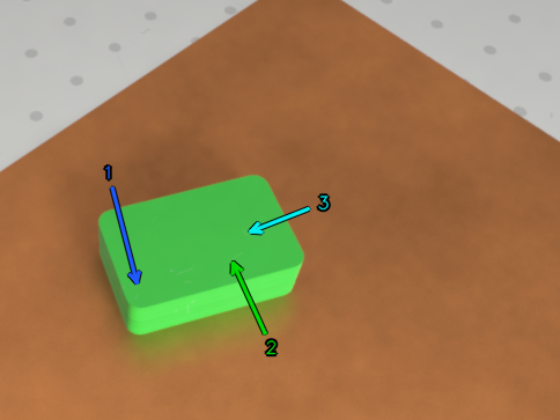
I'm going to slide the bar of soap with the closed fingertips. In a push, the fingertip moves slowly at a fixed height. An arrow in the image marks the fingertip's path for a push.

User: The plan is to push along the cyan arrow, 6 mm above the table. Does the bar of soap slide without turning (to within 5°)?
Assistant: Yes.
